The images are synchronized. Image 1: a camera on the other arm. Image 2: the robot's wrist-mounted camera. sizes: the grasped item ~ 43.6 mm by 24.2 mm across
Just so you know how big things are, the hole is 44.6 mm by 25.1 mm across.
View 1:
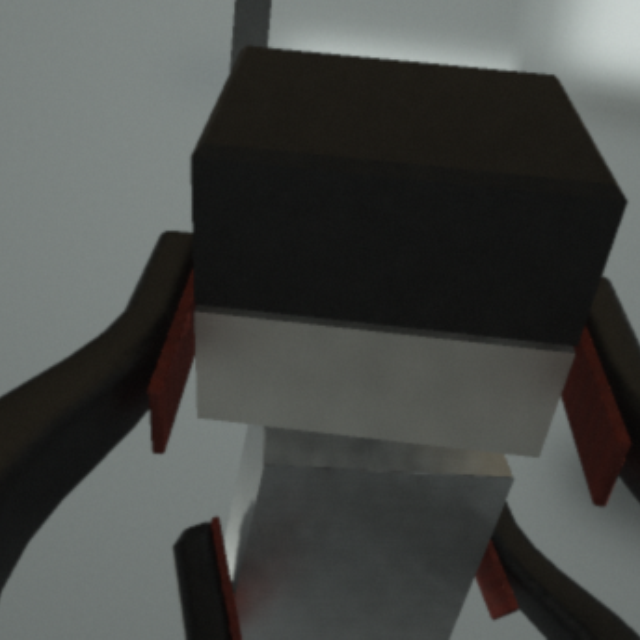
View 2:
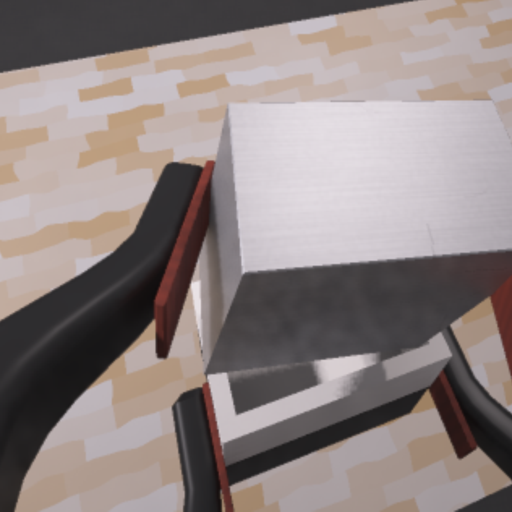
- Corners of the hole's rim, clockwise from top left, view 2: [209, 293], [382, 240], [429, 343], [236, 415]
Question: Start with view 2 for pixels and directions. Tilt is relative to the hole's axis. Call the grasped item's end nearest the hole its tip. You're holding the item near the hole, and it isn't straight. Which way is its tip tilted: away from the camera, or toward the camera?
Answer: away
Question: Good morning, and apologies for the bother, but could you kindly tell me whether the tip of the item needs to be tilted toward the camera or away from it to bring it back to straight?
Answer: Toward
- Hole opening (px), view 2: [317, 318]
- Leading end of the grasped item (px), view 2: [306, 295]
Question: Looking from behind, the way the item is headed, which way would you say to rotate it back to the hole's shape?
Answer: Counterclockwise.
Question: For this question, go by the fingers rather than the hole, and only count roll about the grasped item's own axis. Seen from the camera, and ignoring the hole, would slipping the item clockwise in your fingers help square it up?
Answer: Yes
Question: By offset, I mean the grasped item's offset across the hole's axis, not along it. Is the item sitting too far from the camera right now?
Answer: No
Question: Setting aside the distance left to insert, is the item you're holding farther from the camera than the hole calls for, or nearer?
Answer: Nearer
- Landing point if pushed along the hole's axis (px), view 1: [390, 352]
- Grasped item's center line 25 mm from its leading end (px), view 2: [336, 249]
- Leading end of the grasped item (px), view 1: [380, 411]
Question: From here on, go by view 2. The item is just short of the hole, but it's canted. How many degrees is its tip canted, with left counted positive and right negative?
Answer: +9°
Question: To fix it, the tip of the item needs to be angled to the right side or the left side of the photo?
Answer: It needs to be angled to the right side.
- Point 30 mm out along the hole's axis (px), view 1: [352, 459]
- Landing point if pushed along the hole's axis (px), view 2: [301, 323]
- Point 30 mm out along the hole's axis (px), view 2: [331, 258]
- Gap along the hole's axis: 15.4 mm
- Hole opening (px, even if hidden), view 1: [367, 350]
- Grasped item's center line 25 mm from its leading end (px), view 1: [352, 506]
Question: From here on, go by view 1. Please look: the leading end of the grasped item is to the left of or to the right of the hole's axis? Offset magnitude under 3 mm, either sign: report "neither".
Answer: Right
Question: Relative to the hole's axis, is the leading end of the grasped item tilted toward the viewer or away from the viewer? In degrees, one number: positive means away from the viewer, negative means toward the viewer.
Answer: 8
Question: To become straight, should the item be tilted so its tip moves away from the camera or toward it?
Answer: It should be tilted so its tip moves toward the camera.
